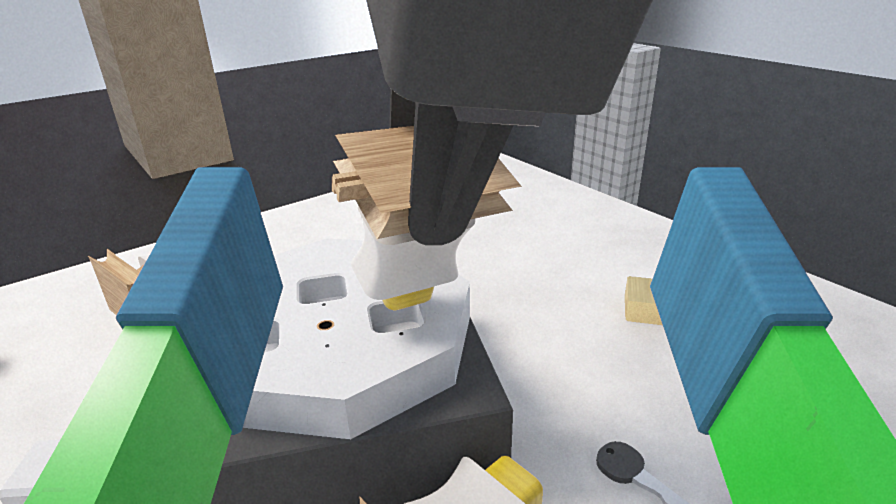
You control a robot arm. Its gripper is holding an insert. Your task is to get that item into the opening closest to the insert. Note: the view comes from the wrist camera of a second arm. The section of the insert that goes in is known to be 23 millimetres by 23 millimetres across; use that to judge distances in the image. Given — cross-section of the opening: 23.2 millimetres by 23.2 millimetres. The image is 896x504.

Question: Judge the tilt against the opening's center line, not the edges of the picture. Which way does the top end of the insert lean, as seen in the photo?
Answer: Right
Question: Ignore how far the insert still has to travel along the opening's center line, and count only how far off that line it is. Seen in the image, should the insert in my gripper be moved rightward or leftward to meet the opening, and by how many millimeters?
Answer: Leftward, 3.4 mm
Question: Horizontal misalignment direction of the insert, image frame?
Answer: right
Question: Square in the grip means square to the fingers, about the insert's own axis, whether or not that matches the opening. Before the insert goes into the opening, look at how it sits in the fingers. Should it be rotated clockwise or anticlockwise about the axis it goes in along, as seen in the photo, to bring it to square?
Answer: It should be rotated clockwise.
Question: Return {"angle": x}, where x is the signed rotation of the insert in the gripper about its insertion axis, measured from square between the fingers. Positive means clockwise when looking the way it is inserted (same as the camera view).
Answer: {"angle": -16}
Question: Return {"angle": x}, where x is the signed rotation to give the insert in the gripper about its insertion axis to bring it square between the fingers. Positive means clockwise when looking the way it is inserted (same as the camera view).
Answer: {"angle": 16}
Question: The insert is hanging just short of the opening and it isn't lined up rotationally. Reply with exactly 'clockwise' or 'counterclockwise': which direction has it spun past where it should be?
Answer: counterclockwise
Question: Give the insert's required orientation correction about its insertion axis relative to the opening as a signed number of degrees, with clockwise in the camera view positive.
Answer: 16°
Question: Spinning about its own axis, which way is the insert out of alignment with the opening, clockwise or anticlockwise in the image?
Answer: It's out anticlockwise.
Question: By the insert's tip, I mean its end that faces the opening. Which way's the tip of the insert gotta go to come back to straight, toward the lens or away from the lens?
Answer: Toward
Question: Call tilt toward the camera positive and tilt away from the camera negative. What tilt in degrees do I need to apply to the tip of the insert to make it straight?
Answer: +18°
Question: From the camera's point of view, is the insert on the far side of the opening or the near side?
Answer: The far side
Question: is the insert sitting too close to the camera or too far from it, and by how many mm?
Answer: too far from the camera, 2.6 mm
